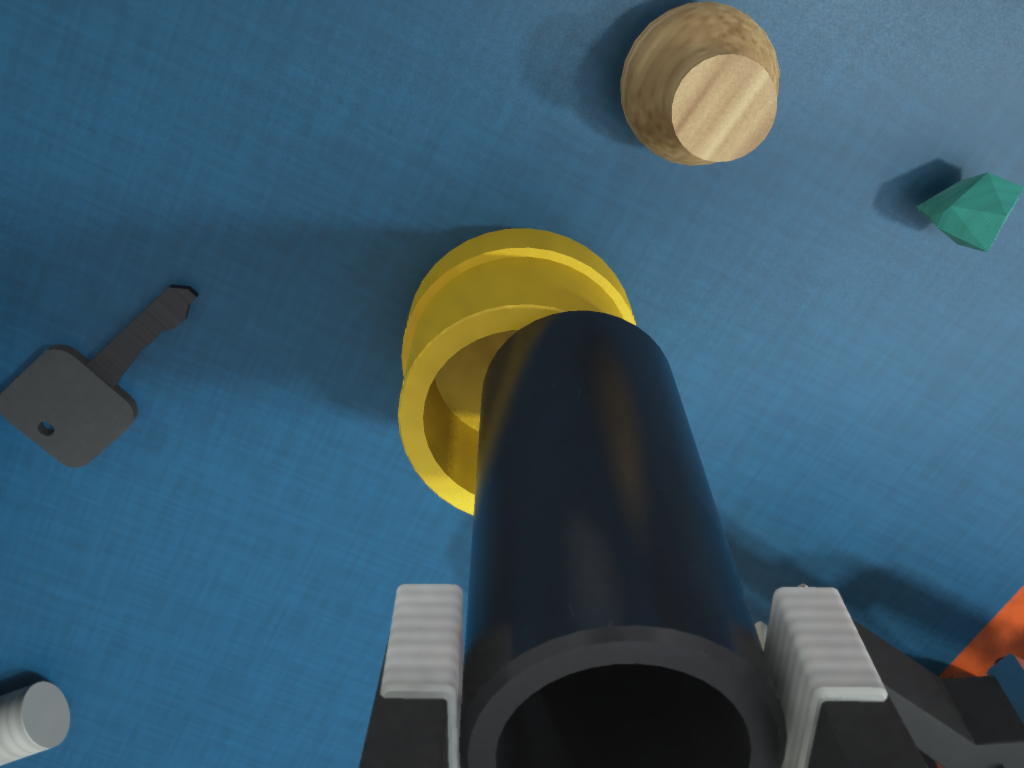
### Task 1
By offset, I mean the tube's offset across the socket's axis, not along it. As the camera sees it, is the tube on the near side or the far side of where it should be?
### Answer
the near side
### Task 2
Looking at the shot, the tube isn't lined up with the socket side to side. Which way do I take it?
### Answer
Left
